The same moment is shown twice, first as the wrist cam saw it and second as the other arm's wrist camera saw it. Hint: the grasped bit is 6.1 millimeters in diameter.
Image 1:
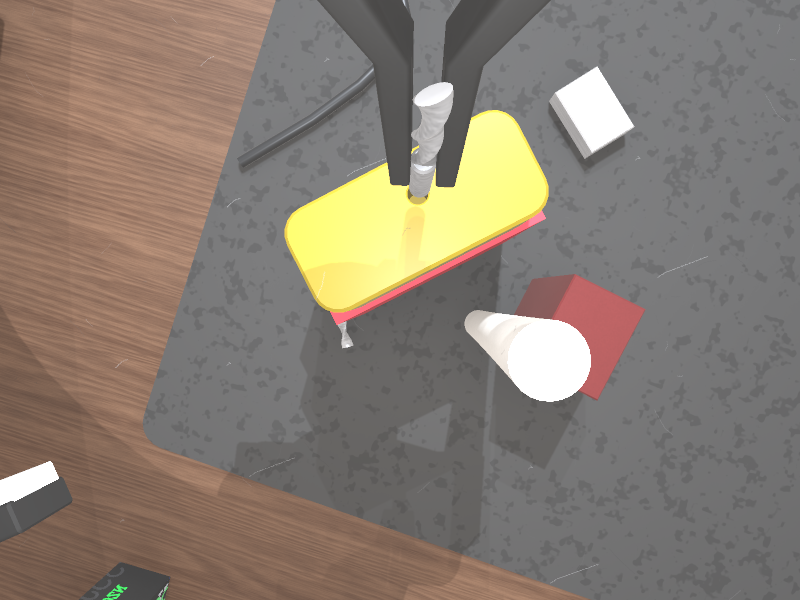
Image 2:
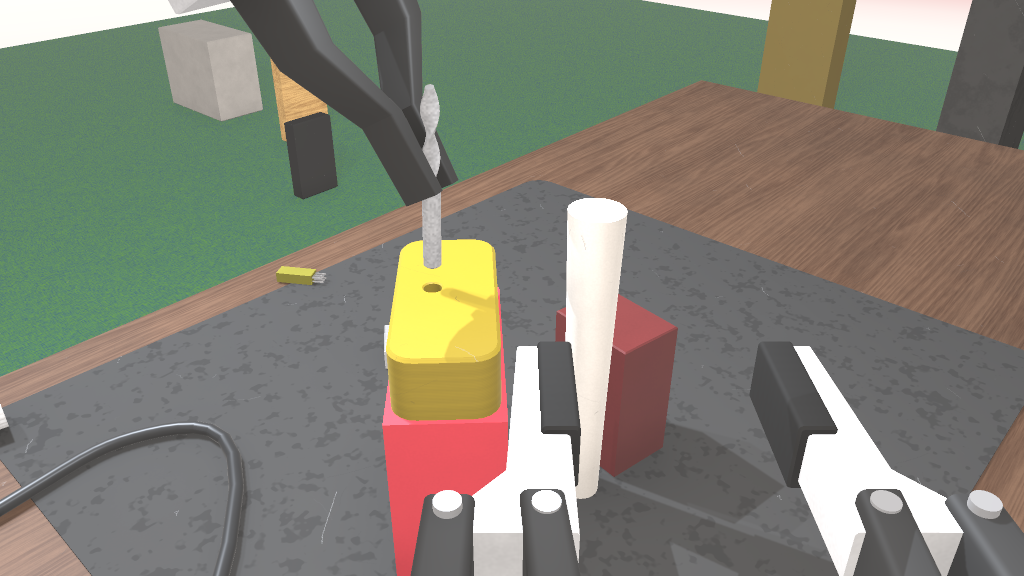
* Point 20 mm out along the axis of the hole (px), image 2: (430, 235)
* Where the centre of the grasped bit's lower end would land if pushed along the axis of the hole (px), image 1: (419, 193)

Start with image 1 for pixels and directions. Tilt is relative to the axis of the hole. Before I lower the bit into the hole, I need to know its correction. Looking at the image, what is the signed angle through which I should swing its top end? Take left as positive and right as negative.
2°

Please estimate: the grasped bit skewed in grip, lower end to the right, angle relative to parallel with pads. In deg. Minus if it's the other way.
-2
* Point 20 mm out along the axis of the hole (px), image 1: (417, 176)
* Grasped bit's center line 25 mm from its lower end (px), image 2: (431, 197)
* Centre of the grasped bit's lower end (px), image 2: (432, 265)
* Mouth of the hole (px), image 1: (417, 193)
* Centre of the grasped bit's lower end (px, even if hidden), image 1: (419, 187)
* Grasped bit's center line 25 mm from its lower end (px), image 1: (423, 162)
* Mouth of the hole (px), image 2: (432, 287)

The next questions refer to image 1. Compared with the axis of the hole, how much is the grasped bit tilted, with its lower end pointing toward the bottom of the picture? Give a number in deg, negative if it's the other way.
-1
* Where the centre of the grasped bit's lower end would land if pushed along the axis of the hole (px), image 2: (433, 286)
